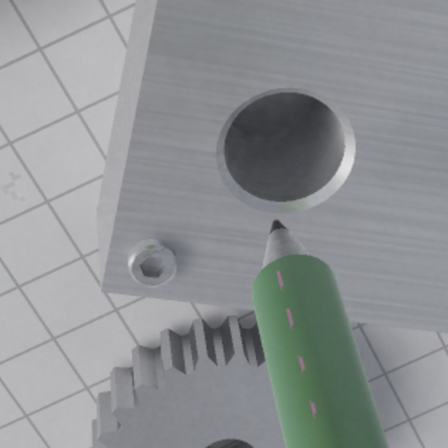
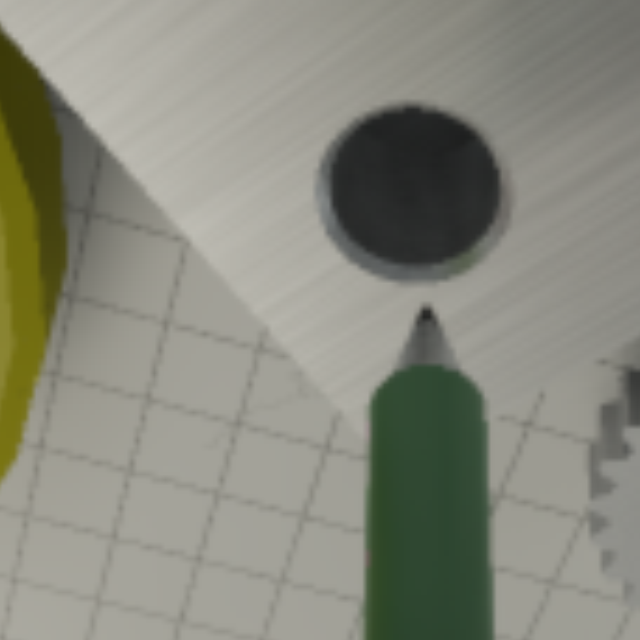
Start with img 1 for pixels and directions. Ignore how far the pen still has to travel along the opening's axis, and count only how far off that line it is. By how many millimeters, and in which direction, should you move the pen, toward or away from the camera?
3 mm toward the camera

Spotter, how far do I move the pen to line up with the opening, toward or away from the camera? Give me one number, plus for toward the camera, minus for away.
+3 mm

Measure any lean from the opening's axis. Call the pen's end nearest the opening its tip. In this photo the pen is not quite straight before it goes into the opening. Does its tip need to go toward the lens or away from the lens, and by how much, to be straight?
Away from the lens, 2°

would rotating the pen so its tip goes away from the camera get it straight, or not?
yes

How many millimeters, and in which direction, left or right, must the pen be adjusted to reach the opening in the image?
3 mm, right

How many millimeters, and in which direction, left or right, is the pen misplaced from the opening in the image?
3 mm, left

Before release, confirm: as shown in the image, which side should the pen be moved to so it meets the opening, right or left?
Right
